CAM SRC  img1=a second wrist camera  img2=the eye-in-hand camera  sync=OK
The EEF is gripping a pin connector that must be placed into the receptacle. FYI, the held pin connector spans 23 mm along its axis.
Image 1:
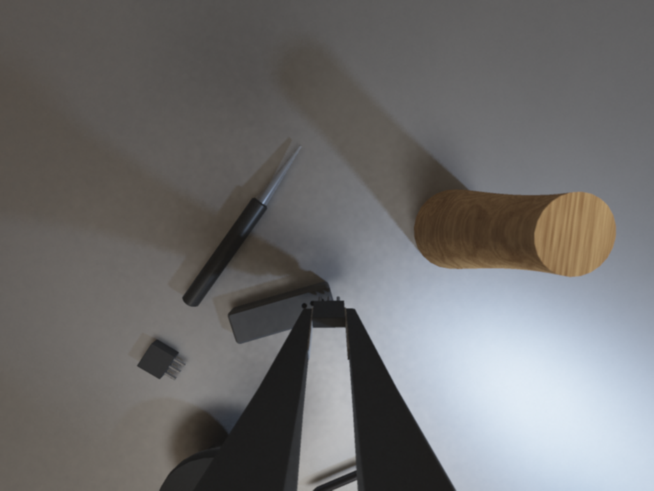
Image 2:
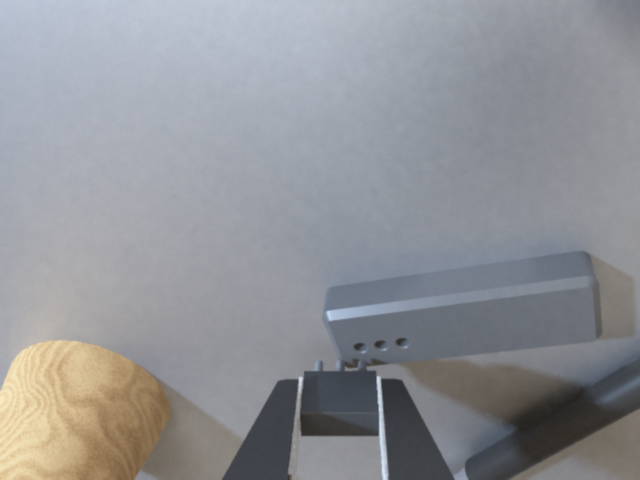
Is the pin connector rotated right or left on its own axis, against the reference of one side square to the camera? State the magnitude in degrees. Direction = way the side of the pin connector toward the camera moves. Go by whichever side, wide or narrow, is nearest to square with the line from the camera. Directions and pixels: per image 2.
Left, 2°
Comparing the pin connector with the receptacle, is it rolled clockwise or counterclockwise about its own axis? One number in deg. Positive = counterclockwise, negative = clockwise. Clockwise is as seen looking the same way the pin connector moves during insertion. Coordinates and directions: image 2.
-14
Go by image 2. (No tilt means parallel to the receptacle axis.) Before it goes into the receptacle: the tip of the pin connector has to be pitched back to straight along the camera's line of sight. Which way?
Toward the lens
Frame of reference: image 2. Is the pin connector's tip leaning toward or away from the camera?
It's leaning away from the camera.
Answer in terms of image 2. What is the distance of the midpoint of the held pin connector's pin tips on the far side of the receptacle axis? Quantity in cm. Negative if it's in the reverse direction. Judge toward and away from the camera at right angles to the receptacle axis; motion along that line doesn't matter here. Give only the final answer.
0.43
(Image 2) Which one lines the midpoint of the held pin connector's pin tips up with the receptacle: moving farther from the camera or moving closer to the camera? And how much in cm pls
Closer, 0.43 cm
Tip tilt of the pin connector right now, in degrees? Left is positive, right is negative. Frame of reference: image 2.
+4°
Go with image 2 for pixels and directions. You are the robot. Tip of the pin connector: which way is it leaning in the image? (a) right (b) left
b
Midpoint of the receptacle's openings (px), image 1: [312, 303]
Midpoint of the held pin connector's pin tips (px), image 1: [329, 297]
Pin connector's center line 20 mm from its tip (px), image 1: [328, 319]
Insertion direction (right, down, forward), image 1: [-0.05, -0.09, 0.99]
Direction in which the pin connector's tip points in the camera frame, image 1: [0.03, -0.37, 0.93]
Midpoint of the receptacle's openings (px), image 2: [381, 345]
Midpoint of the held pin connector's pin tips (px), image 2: [340, 363]
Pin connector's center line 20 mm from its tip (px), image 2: [339, 416]
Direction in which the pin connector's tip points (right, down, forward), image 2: [0.03, -0.37, 0.93]
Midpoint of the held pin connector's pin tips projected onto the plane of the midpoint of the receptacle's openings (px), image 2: [341, 354]
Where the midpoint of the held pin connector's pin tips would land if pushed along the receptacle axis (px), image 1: [328, 296]
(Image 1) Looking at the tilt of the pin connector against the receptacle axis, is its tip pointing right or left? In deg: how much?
Right, 7°
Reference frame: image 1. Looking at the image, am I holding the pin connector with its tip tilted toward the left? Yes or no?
No
